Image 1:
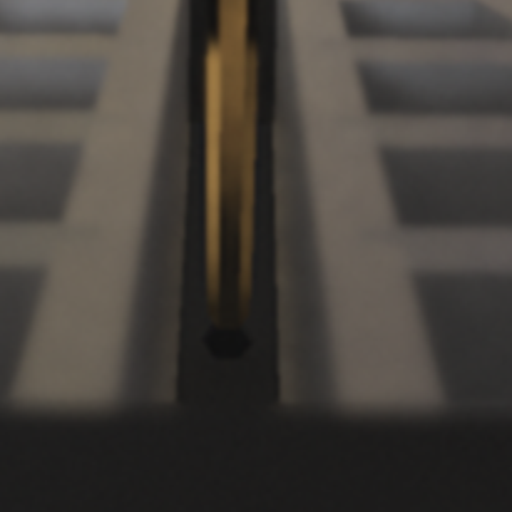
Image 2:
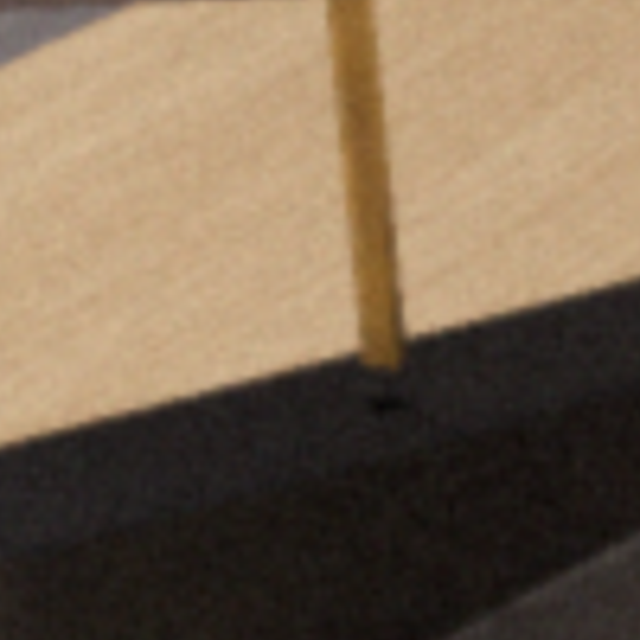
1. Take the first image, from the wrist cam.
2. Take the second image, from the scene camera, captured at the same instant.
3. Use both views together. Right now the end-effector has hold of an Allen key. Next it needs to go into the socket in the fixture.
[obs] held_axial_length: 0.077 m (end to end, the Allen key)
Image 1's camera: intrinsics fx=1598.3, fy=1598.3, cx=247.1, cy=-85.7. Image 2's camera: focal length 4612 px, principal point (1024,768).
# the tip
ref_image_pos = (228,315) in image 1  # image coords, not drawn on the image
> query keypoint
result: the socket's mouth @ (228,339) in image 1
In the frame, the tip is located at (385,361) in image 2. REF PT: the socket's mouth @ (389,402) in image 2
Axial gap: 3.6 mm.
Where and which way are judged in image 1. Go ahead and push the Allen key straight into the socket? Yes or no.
Yes. It's lined up and straight, so guide it straight in.
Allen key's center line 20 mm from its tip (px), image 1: (230,165)
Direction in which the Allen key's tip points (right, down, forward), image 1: [-0.02, 0.77, 0.63]
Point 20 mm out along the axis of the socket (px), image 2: (366,171)
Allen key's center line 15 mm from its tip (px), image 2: (367,188)
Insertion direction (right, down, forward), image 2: [0.03, 0.90, 0.43]
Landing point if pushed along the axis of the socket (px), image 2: (389,402)
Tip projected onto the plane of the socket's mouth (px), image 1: (228,339)
